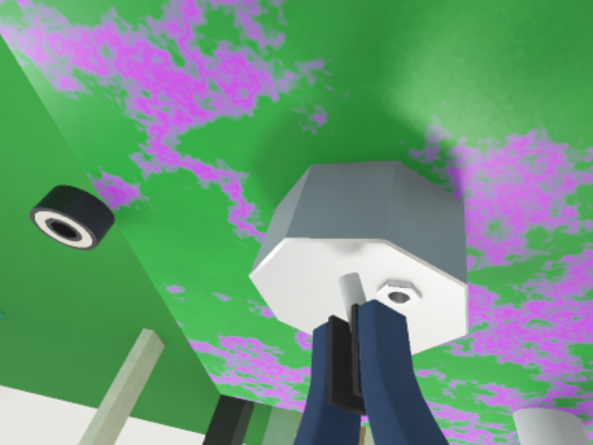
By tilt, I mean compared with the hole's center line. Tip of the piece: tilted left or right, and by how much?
Left by 25°
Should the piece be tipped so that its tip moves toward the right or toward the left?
Its tip should move toward the right.
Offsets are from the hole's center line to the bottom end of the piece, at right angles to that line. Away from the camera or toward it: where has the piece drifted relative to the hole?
Toward it
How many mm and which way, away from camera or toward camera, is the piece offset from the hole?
17.3 mm toward the camera.
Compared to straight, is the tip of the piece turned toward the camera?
Yes
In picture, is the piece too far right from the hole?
No
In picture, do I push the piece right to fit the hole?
Yes
